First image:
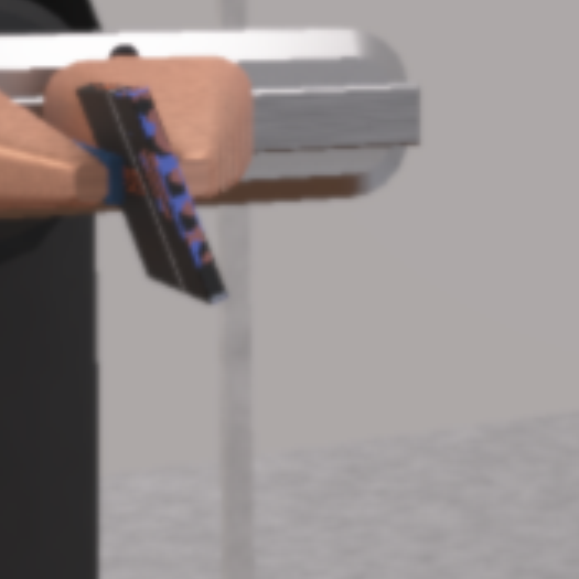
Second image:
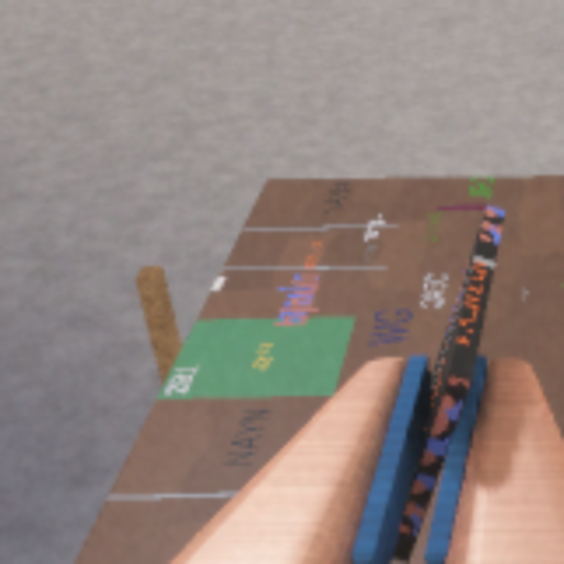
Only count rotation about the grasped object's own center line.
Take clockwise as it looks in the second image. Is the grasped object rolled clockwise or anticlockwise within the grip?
clockwise
